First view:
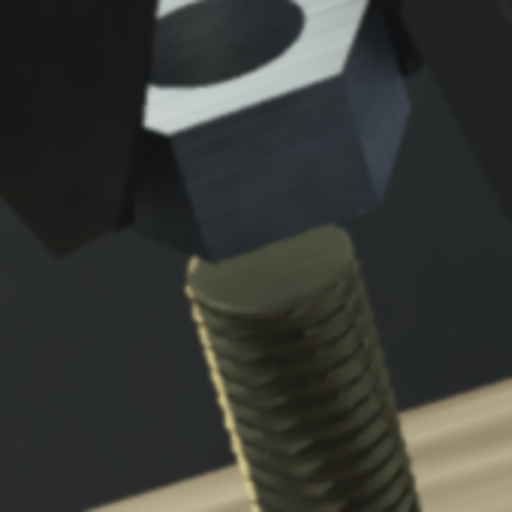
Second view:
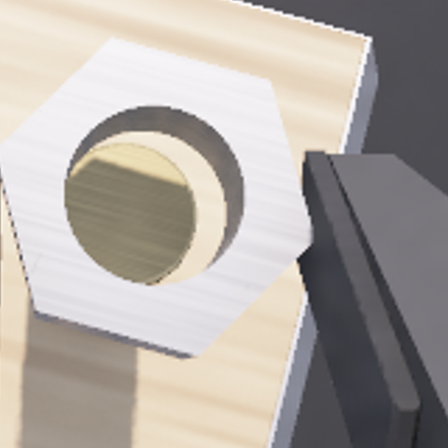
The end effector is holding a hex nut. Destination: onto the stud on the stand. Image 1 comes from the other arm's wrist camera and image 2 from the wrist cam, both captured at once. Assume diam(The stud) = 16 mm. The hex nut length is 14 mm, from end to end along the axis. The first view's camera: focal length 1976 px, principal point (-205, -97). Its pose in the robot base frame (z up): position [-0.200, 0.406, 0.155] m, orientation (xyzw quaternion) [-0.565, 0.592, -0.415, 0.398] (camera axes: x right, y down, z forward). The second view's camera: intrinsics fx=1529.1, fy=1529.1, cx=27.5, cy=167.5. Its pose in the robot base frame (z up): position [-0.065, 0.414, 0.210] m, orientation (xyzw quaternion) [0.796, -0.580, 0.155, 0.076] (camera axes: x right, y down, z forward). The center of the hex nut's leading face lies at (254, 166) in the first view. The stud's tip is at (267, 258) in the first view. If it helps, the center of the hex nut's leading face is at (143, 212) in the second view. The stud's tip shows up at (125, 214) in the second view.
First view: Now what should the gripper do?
Swing the hex nut's back end 2 degrees right, pivoting on its leading end. Move the hex nut 1.1 mm left and 0.7 mm to the far side. Then guide it straight on.
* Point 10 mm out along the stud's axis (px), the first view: (242, 167)
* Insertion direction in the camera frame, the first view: [0.31, 0.89, 0.34]
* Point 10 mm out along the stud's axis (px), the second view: (135, 202)
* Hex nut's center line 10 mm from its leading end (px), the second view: (151, 199)
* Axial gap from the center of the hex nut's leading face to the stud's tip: 10.3 mm
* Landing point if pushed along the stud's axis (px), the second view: (132, 224)
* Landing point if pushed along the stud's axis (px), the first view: (280, 260)
